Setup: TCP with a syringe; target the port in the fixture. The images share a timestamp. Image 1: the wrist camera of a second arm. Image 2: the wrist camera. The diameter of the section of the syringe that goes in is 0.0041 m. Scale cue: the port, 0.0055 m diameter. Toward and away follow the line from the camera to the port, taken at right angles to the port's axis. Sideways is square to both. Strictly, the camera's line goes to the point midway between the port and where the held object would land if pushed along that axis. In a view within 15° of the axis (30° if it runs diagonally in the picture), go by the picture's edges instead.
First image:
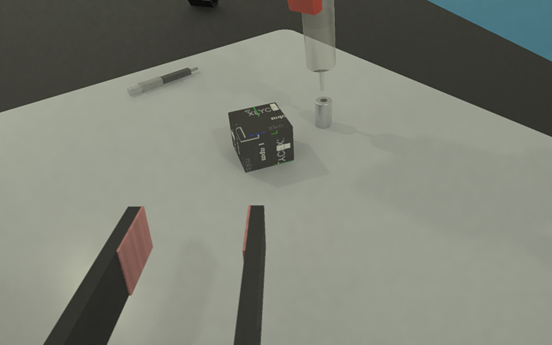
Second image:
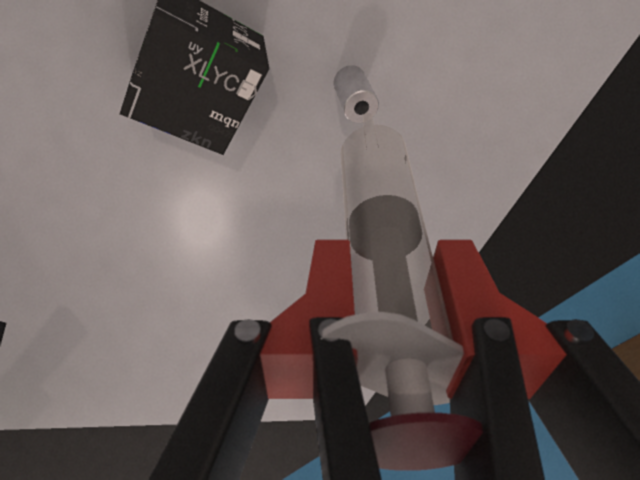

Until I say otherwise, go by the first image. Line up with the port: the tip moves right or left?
Right

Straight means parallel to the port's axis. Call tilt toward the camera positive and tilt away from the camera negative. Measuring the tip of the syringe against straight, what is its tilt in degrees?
-8°

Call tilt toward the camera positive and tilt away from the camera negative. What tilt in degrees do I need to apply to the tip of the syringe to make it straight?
+8°

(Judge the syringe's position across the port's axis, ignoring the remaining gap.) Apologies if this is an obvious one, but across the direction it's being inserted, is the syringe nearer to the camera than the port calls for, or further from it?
further

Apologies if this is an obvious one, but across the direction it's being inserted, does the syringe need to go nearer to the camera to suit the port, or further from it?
nearer

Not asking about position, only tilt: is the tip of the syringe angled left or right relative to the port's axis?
Right
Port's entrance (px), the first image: (323, 100)
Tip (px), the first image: (322, 89)
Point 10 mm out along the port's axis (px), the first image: (323, 87)
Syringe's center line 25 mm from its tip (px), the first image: (320, 58)
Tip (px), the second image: (367, 116)
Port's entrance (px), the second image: (361, 107)
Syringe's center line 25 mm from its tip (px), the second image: (374, 161)
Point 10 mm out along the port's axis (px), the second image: (368, 122)
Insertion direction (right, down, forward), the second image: [-0.15, -0.70, 0.70]
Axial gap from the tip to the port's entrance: 8.4 mm
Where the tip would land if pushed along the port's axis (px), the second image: (362, 104)
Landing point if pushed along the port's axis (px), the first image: (322, 99)

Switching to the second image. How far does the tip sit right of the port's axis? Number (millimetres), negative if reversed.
0.5
